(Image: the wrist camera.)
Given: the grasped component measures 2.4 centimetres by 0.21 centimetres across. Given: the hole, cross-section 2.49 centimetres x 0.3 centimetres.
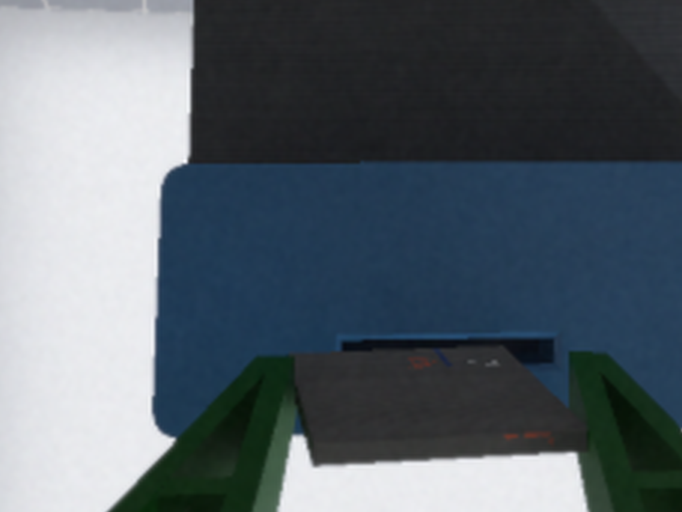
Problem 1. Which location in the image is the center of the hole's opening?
(449, 352)

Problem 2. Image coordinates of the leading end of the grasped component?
(396, 358)

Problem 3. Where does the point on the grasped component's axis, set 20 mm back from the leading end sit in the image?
(429, 408)

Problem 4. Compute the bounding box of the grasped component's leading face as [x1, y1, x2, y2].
[287, 345, 502, 372]

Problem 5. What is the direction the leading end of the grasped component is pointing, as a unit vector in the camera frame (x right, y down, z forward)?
[-0.20, 0.05, 0.98]

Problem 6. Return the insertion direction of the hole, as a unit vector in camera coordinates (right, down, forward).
[-0.09, 0.18, 0.98]

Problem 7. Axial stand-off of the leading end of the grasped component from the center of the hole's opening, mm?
Can't tell exactly when looking along the axis: roughly 0 to 13 mm. A side view would help.

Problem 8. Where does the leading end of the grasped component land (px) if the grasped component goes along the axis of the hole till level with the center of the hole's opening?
(395, 353)

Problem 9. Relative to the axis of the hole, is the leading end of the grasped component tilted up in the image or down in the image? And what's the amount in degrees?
7 deg up

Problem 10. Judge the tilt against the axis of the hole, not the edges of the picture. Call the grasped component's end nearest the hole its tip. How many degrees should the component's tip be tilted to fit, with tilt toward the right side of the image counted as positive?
7°
